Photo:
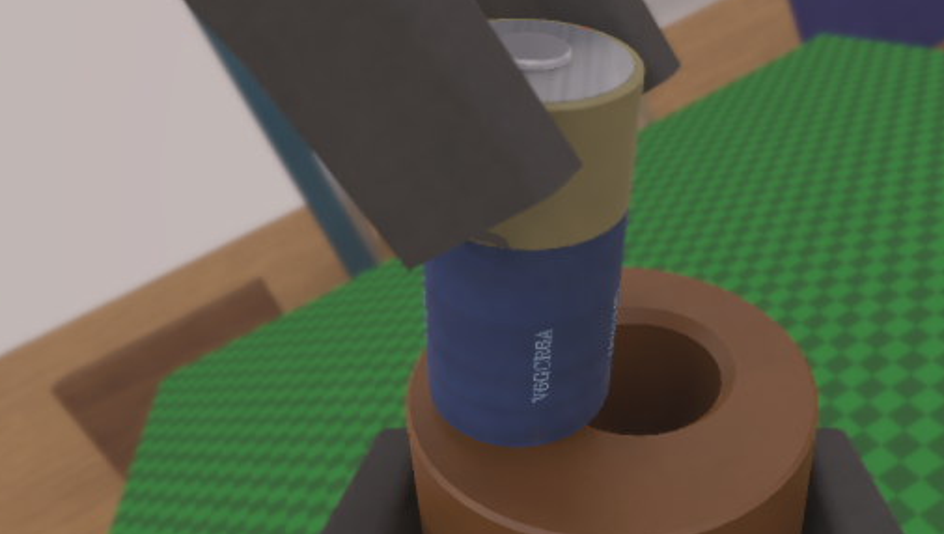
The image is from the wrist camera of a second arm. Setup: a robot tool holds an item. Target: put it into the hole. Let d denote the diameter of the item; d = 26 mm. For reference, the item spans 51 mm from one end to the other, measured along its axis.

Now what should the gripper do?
Tilt the item's tail end 4.6° to the left and 5.2° further from the camera, pivoting on its tip. Shift the item 17 mm to the right and 5 mm further from the camera. Then push it straight in.
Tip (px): (519, 377)
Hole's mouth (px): (636, 364)
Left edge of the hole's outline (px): (550, 367)
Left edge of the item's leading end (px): (429, 375)
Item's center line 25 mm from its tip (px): (524, 236)
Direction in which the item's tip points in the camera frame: [-0.08, 0.85, 0.51]
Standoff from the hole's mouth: 3 mm
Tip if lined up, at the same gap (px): (636, 350)
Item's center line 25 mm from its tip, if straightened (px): (510, 227)
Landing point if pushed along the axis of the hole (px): (520, 391)
